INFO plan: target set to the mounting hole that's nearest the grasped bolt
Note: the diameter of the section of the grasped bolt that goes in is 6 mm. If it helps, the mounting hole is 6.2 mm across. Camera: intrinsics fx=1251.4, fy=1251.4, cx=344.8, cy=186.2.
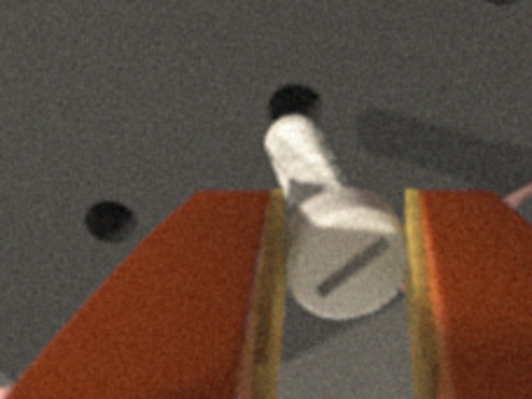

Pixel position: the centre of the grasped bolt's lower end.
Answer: (293, 139)

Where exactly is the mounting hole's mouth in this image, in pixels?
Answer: (295, 108)

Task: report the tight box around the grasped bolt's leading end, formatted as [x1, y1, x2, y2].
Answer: [266, 114, 320, 164]

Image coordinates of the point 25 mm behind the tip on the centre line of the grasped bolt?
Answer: (351, 266)

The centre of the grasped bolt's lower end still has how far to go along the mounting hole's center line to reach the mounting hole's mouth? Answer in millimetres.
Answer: 8.4 mm

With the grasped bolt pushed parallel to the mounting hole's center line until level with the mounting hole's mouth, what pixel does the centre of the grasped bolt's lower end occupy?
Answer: (296, 98)

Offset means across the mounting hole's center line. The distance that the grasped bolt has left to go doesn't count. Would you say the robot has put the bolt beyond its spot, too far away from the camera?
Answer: No

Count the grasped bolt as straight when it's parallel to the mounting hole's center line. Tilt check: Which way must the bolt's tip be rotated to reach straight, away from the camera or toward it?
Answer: The tip must be rotated 6° toward the camera.

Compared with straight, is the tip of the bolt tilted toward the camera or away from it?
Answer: The tip is tilted 6° away from the camera.

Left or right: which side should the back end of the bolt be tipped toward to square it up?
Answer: Left

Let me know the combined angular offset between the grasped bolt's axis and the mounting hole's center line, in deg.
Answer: 15°

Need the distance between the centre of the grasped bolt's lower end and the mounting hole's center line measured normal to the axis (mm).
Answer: 1.2 mm
